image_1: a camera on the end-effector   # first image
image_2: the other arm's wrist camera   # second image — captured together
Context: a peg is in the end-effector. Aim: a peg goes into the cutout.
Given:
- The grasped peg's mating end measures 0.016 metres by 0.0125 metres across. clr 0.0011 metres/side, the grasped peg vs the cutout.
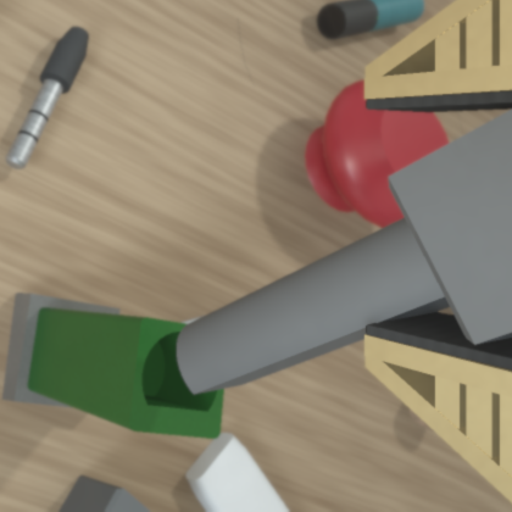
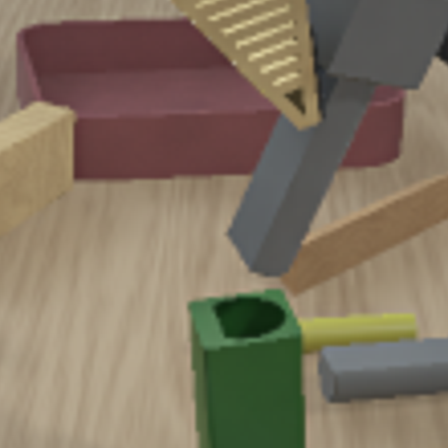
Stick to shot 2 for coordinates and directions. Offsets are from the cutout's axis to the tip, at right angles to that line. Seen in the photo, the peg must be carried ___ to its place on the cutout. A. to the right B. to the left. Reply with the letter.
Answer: B
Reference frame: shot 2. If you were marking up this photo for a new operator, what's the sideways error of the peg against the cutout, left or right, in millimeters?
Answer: Right, 3.0 mm
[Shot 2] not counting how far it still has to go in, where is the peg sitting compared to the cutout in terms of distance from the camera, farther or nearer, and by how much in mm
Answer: farther, 3.9 mm
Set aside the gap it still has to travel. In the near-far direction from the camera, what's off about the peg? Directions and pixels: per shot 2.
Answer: It's too far from the camera.
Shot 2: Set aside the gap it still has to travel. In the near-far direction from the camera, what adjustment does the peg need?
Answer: Move it nearer the camera.
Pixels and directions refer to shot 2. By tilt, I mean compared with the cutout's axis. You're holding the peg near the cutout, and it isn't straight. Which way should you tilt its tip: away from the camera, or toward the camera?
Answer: toward
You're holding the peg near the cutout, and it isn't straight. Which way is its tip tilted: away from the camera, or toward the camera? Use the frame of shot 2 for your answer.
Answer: away
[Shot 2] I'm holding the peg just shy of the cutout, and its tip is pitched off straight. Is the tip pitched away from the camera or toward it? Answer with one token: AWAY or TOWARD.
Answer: AWAY
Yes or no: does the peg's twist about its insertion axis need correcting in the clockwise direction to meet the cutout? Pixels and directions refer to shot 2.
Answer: Yes
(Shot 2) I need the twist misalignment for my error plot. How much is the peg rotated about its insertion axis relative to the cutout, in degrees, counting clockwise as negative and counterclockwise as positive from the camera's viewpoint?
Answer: 13.3°
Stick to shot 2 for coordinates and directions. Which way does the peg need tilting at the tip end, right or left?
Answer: Right
